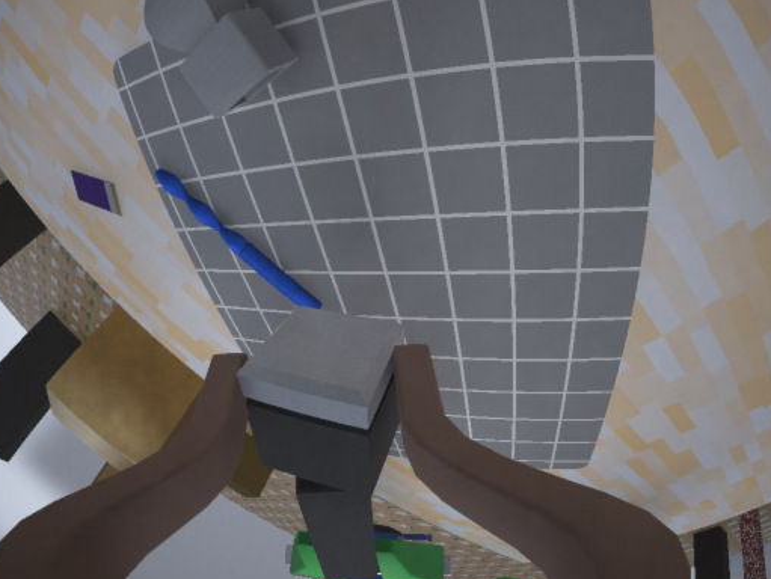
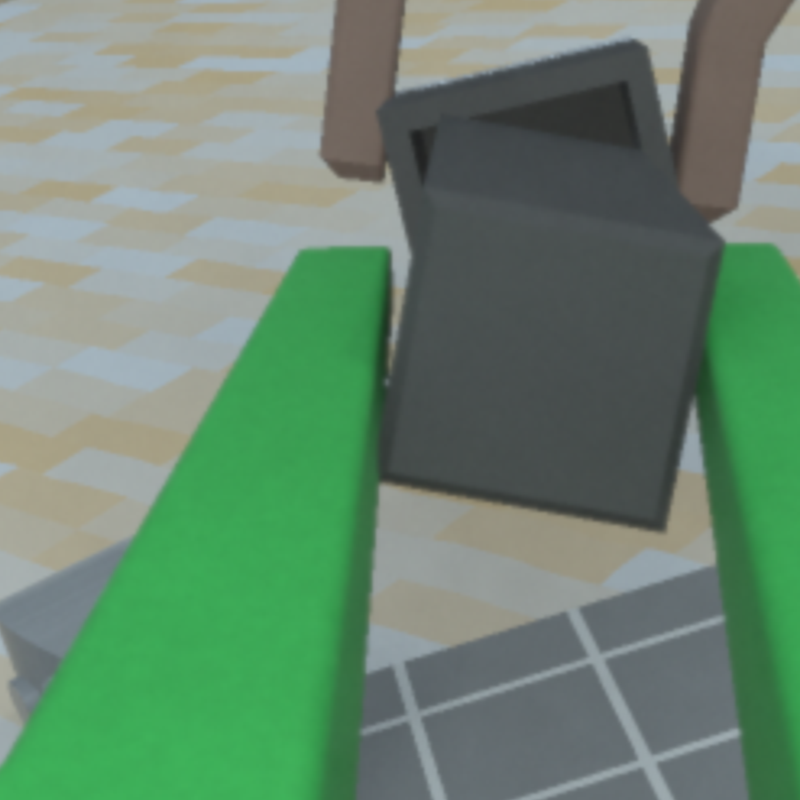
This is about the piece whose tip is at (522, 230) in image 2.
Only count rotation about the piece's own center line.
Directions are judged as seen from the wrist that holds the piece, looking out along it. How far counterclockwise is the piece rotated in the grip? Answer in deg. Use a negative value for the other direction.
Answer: -11
